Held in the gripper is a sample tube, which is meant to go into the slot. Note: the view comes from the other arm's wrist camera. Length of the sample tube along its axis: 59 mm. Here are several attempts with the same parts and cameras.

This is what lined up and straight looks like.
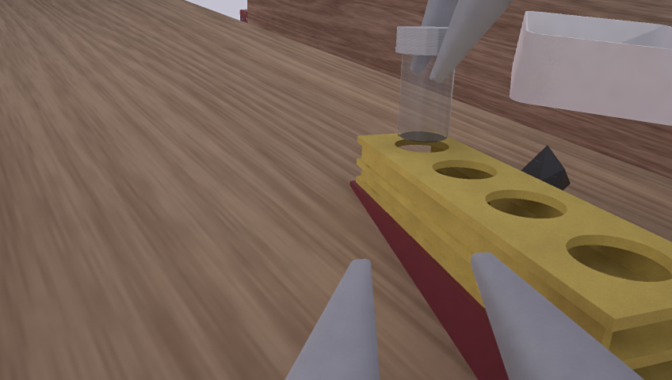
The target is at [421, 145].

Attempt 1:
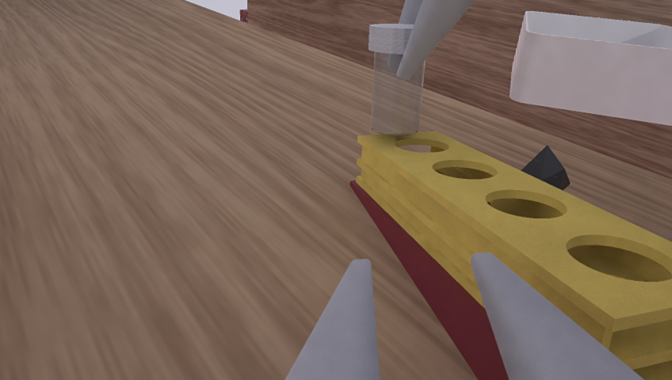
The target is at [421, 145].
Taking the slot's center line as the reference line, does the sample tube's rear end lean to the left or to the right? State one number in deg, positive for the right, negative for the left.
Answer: 1
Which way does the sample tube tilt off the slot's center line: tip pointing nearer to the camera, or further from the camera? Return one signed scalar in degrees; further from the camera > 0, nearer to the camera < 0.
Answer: 3

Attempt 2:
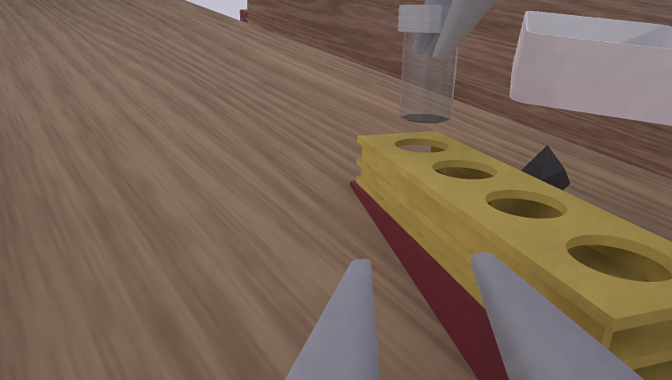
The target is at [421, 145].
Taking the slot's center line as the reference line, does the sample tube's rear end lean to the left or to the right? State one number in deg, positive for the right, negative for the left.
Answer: 0
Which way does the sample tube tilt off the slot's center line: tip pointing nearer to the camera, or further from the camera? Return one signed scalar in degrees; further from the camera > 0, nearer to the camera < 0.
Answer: 0

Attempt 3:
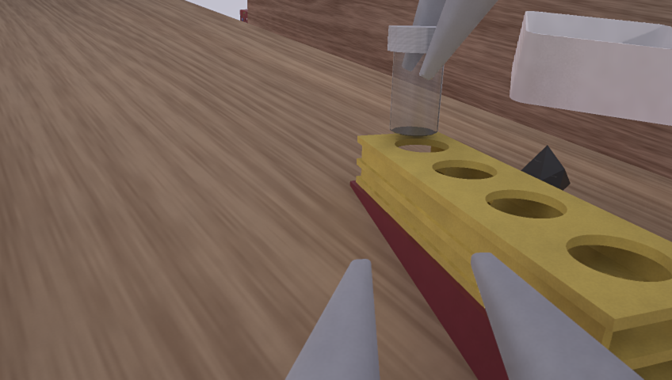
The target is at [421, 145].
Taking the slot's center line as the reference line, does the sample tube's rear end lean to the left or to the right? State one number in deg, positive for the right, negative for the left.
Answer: 0
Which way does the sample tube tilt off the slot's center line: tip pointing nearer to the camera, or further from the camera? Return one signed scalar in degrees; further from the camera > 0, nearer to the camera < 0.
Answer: 0

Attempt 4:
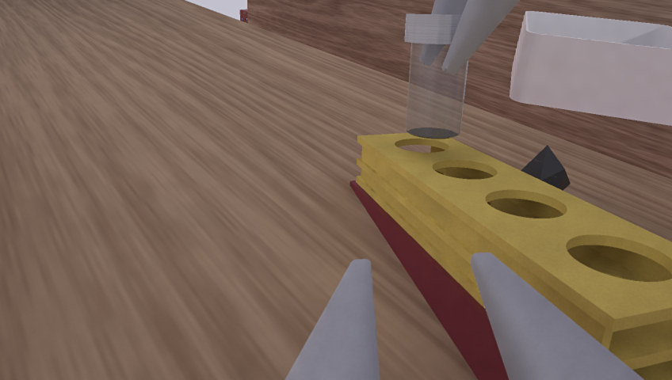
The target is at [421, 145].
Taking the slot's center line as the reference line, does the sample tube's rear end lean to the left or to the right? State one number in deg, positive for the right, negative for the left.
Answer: 0
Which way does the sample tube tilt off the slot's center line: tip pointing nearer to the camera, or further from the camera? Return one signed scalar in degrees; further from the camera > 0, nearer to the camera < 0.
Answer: 0
